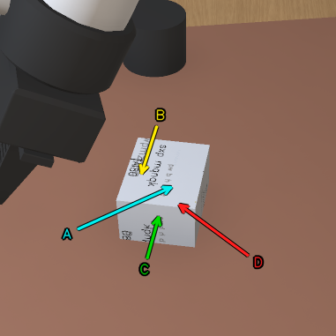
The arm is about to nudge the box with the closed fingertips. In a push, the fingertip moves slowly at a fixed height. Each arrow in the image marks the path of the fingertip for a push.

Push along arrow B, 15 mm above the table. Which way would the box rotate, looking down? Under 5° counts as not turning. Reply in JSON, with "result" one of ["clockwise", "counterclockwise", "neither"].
{"result": "counterclockwise"}
